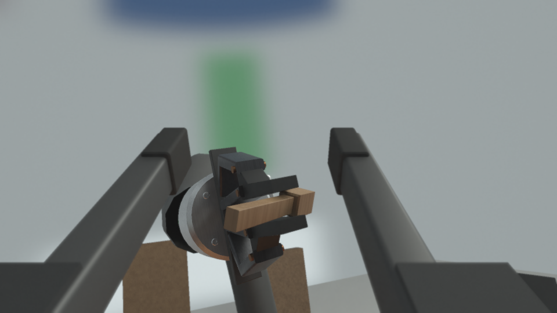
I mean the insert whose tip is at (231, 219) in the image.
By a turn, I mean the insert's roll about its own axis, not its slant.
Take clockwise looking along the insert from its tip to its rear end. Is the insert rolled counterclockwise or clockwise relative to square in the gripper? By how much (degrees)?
Clockwise, 24 degrees
